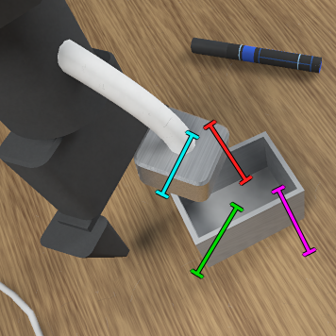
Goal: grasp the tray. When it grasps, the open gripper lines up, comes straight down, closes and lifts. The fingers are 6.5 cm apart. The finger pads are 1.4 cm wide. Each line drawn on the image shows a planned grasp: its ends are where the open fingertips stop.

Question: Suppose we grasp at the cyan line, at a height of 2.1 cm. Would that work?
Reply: No.
